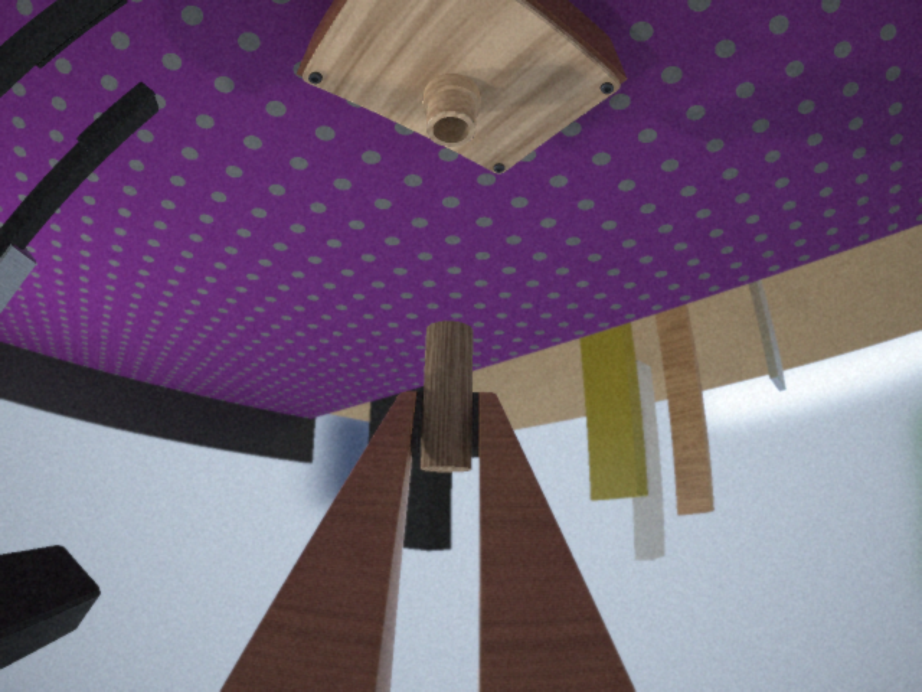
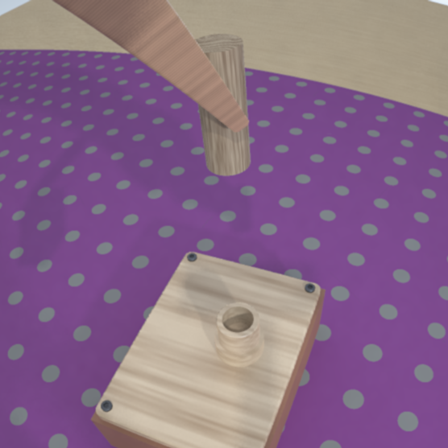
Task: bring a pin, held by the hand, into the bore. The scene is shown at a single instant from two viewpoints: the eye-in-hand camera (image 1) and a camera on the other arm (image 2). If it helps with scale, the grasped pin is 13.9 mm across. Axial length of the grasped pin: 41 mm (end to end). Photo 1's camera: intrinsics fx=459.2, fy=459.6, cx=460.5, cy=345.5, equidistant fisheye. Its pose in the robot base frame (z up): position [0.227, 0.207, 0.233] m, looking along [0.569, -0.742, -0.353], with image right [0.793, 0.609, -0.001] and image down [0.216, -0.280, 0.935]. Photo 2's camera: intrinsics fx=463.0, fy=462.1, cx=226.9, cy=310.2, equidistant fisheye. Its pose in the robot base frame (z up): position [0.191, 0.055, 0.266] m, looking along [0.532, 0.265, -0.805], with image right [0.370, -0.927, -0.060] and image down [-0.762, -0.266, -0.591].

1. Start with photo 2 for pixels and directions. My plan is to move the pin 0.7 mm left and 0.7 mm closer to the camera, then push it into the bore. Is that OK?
Yes. It's already straight, so go ahead.
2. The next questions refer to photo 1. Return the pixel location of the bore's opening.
(451, 130)
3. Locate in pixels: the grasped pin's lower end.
(449, 330)
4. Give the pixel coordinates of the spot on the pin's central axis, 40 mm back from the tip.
(446, 466)
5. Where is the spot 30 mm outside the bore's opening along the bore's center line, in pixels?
(449, 186)
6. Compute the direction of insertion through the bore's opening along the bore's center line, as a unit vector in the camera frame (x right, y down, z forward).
[0.00, -0.94, 0.35]
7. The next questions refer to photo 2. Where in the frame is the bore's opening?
(237, 319)
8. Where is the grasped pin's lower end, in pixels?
(228, 162)
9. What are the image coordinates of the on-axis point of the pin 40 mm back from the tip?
(216, 45)
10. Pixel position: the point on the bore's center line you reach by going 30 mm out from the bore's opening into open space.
(234, 275)
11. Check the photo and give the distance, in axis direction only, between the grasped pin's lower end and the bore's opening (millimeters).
84.6 mm
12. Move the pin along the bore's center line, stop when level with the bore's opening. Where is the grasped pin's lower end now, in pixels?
(239, 317)
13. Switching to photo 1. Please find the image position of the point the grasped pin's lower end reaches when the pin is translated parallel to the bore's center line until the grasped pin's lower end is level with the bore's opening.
(452, 131)
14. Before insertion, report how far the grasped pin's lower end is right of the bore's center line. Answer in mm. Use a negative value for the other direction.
0.6
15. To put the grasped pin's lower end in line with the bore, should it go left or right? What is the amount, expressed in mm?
Left, 0.6 mm
